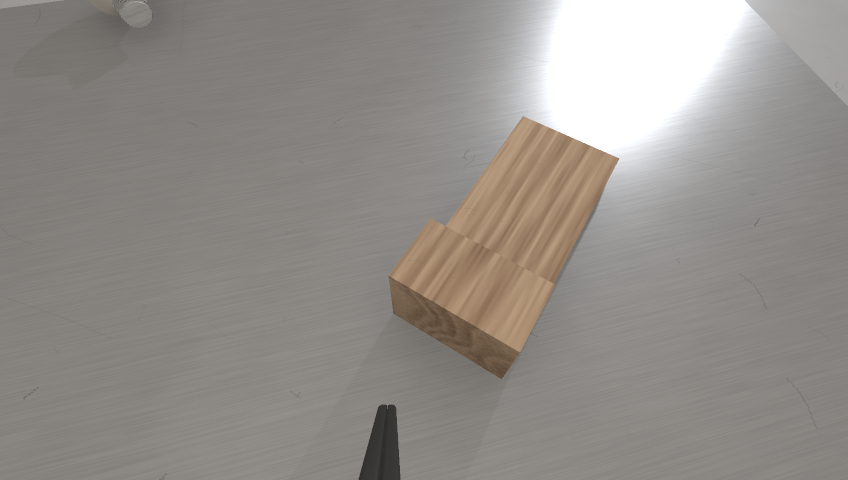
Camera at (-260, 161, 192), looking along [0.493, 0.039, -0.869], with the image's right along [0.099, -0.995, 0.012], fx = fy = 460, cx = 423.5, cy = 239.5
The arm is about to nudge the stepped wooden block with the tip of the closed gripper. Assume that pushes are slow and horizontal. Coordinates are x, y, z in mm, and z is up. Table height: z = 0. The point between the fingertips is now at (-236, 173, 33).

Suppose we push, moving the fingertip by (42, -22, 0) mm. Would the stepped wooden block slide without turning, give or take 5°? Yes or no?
Yes
